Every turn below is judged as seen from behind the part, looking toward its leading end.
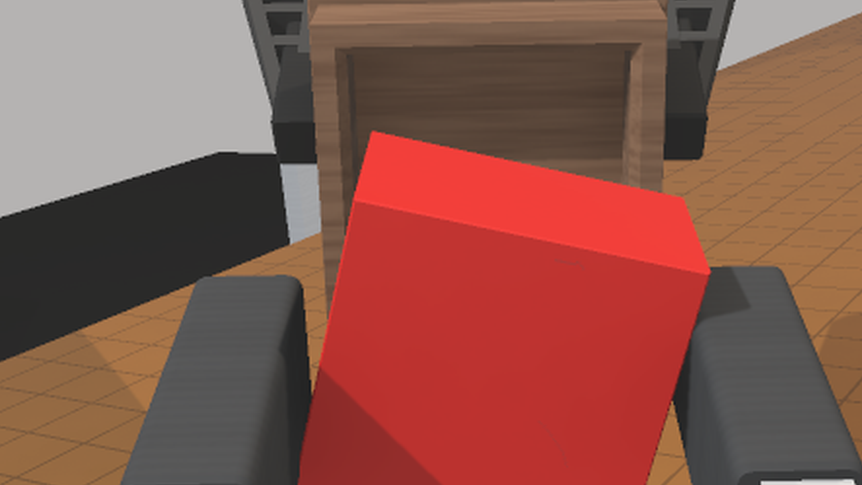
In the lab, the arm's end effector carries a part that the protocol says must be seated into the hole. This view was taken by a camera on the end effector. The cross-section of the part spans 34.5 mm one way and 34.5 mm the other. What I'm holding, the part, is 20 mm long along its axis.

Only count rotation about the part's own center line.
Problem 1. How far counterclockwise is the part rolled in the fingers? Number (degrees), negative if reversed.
-14
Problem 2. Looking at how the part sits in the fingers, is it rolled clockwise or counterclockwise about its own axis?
Clockwise
